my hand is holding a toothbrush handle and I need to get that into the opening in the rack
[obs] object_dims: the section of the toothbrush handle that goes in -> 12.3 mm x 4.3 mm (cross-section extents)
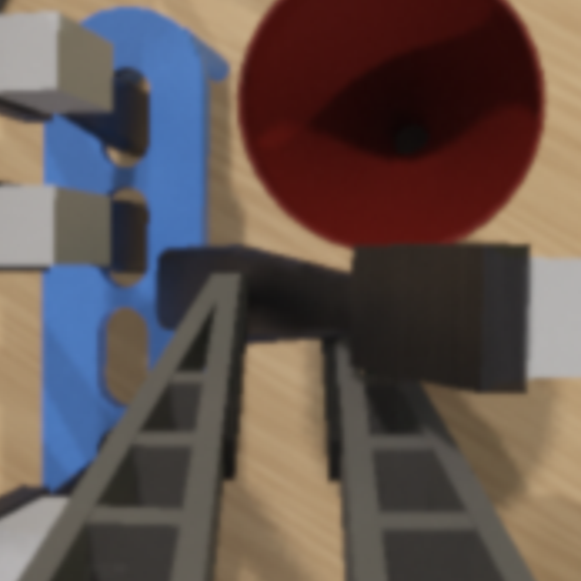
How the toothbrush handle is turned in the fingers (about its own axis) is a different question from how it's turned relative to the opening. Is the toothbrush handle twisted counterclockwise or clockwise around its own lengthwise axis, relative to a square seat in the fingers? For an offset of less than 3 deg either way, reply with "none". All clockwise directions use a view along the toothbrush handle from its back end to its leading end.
none
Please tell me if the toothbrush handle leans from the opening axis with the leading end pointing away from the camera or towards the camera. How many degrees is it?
Away, 29.3 deg
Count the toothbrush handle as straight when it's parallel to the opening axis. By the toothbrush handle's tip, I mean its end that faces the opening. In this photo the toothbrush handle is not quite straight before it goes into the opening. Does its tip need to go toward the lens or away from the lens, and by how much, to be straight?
Toward the lens, 29.3°
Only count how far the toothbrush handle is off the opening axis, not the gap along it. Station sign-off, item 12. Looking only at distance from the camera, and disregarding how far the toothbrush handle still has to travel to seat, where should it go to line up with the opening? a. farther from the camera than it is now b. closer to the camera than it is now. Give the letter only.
a
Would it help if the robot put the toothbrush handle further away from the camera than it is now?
Yes
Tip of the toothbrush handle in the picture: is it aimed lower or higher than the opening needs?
higher
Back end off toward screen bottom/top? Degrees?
Toward screen bottom, 5.3°
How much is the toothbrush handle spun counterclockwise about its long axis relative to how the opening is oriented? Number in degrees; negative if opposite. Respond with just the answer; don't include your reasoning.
-0.6
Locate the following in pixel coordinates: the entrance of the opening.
[122, 357]
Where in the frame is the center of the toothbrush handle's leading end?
[163, 288]
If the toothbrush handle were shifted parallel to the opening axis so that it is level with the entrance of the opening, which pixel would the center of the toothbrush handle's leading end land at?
[188, 286]
